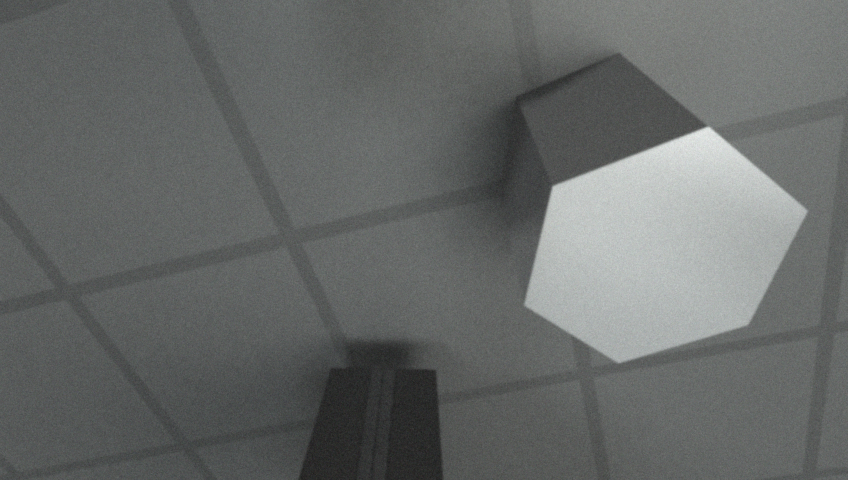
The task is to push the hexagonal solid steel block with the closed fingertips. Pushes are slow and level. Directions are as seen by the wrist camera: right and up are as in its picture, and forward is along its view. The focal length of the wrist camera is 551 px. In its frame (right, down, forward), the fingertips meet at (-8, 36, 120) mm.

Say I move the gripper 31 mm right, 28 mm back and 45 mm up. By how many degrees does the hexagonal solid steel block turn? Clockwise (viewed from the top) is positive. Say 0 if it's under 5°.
15
